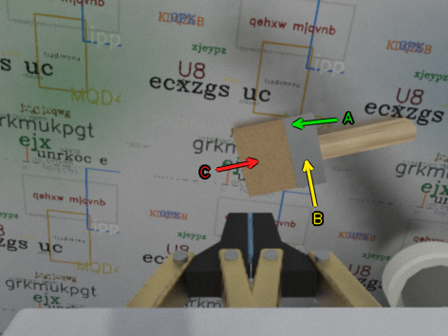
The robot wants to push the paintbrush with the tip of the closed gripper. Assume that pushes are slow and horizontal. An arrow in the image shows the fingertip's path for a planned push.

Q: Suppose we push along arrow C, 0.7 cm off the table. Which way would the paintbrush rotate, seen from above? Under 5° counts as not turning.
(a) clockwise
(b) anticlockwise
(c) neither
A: c
